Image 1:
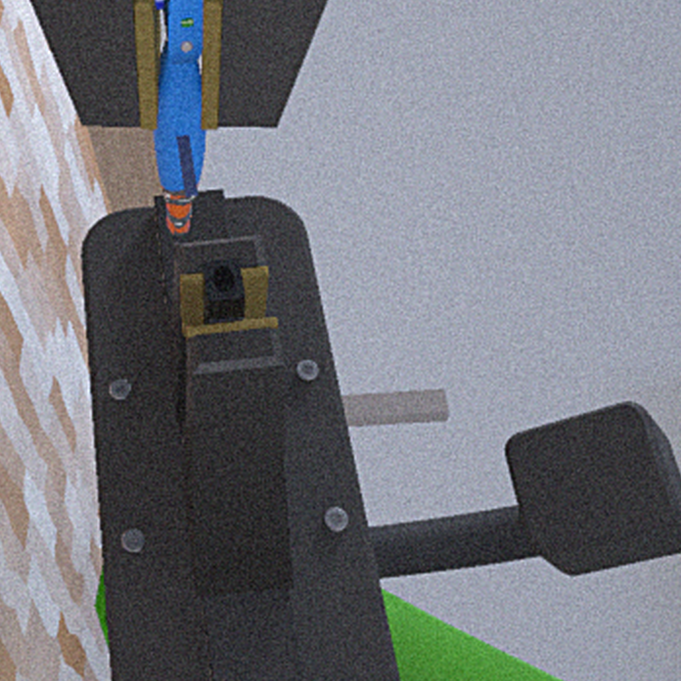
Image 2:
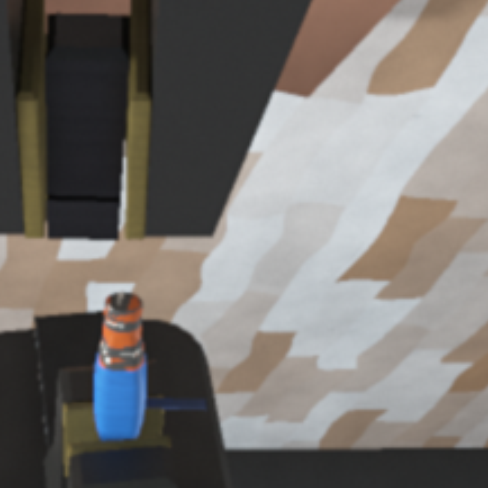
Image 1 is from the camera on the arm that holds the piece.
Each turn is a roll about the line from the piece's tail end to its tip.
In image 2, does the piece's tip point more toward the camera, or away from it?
toward
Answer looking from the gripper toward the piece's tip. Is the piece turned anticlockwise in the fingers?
yes
